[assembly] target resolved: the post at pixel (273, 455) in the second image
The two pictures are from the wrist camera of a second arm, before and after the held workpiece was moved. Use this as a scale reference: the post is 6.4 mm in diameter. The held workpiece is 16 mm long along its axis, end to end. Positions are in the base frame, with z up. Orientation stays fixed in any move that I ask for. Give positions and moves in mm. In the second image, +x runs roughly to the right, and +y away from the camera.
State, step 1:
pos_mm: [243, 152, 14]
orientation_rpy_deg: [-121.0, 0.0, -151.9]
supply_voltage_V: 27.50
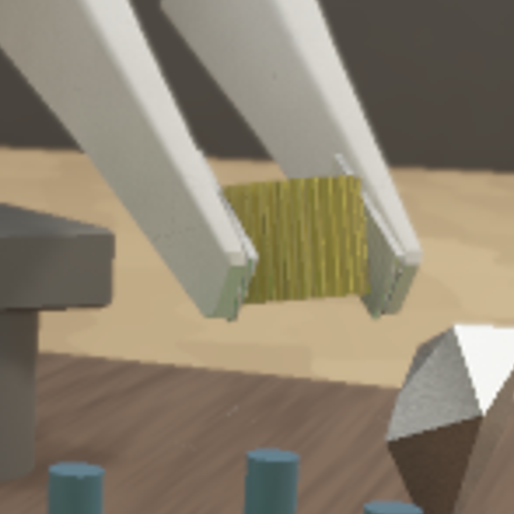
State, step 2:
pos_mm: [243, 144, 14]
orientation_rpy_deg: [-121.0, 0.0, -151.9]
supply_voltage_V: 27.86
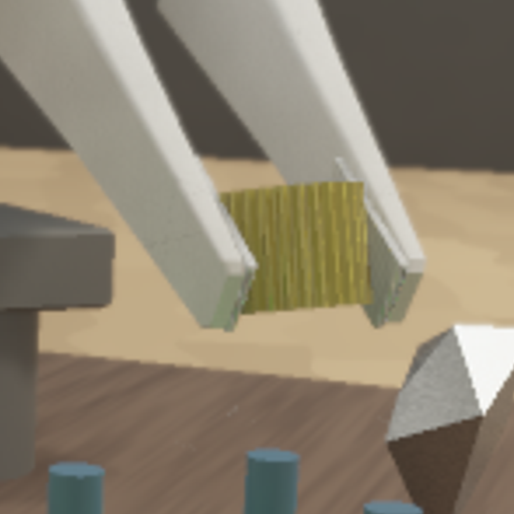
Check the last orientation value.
[-121.0, 0.0, -151.9]
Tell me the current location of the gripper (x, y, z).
[243, 144, 14]
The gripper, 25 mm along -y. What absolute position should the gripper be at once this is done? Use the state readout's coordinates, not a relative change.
[243, 119, 14]
